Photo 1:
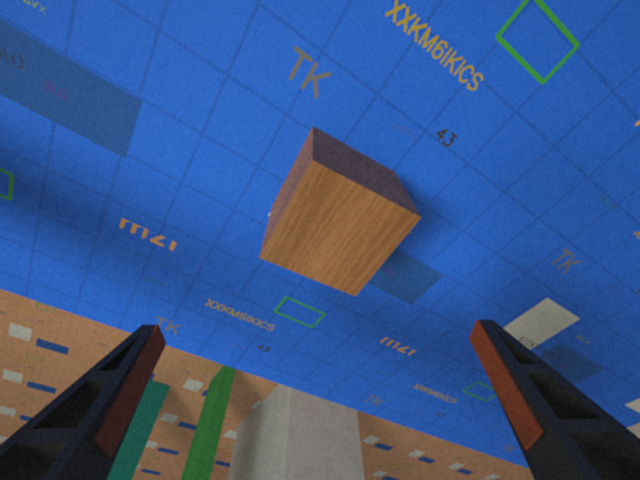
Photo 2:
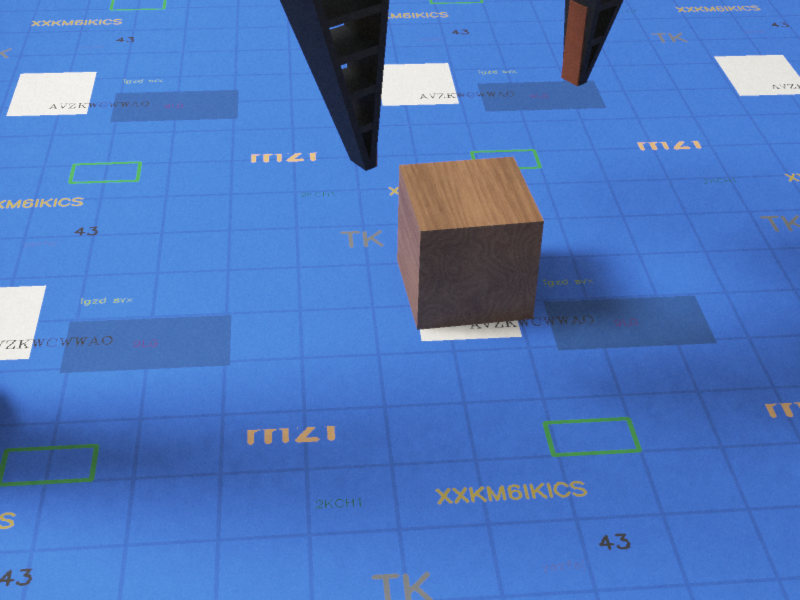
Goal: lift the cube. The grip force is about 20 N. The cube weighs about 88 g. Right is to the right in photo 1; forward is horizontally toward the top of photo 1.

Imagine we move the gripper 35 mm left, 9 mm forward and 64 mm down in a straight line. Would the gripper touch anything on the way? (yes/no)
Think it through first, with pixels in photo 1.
Path of the gripper's tip: (318, 331) to (248, 217)
Height above the table: 96 mm to 32 mm
After 49 mm, a finger hits the cube at (386, 236).
Answer: yes
